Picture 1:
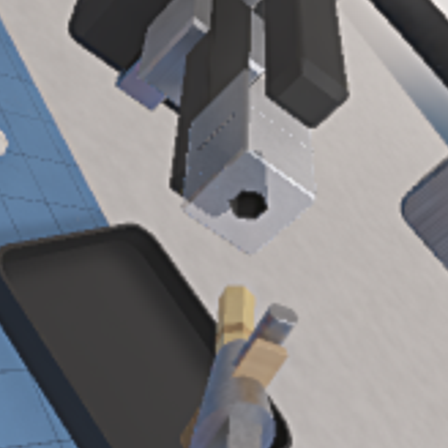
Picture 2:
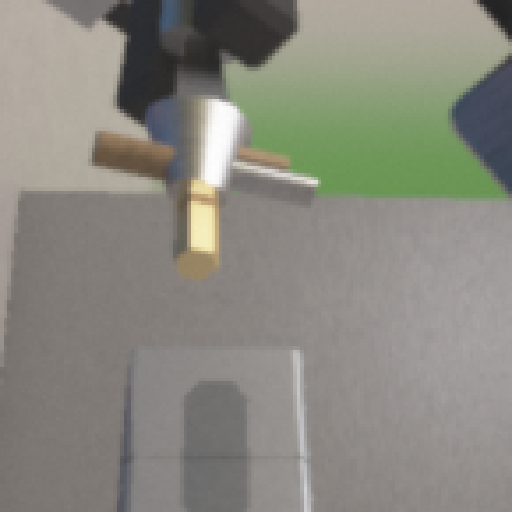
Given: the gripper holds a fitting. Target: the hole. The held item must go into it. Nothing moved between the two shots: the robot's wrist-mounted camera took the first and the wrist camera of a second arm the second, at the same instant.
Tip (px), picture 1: (236, 296)
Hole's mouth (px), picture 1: (248, 205)
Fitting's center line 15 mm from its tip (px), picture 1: (234, 379)
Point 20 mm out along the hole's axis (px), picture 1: (246, 295)
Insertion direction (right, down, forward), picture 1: [0.04, -0.54, 0.84]
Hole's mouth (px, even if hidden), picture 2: (215, 401)
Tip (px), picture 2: (196, 264)
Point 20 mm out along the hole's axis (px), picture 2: (215, 255)
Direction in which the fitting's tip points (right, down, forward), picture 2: [0.00, 0.51, -0.86]
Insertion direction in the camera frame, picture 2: [0.00, 0.51, -0.86]
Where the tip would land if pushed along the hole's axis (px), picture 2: (193, 402)
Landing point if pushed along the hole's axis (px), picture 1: (239, 212)

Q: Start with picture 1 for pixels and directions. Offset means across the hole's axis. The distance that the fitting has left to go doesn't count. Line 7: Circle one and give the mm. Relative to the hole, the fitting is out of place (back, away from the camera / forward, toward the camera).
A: Back, away from the camera, 2 mm

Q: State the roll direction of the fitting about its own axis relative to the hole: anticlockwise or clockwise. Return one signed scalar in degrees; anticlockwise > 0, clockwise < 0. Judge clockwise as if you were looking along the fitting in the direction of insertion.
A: +16

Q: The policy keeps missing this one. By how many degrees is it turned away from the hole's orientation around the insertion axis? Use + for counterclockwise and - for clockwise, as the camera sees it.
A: 16°

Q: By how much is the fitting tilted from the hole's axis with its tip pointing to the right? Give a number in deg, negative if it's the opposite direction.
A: 0
